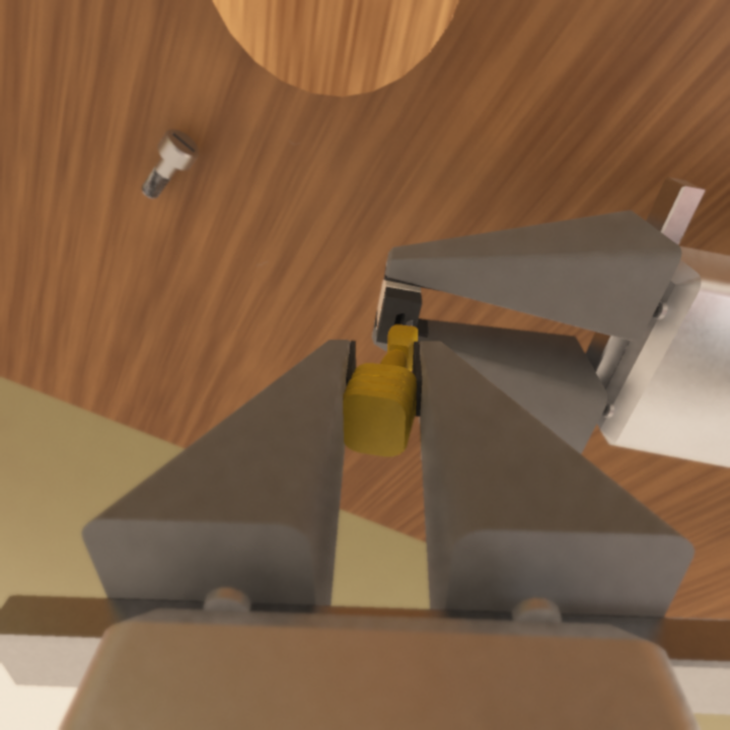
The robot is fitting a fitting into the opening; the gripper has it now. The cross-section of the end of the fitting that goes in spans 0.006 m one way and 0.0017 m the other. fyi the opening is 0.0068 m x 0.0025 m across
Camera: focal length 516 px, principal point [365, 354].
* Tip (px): [409, 329]
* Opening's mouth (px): [398, 323]
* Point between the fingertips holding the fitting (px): [384, 358]
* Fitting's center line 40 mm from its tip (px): [379, 408]
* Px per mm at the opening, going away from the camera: 3.2

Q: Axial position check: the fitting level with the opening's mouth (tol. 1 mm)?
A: Yes
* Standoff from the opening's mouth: 0.4 mm
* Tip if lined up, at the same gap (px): [398, 324]
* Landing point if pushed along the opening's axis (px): [409, 328]

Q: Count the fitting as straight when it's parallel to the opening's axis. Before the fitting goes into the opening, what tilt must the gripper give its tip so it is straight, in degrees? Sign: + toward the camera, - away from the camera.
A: +3°

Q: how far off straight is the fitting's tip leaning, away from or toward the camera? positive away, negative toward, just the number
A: +3°

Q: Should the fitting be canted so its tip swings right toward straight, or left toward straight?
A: Left

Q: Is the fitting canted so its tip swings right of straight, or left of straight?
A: Right

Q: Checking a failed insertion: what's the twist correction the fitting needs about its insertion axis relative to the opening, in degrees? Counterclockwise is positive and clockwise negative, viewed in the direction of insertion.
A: -10°

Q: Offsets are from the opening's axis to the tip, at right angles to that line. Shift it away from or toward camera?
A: Toward

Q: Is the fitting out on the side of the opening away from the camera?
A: Yes
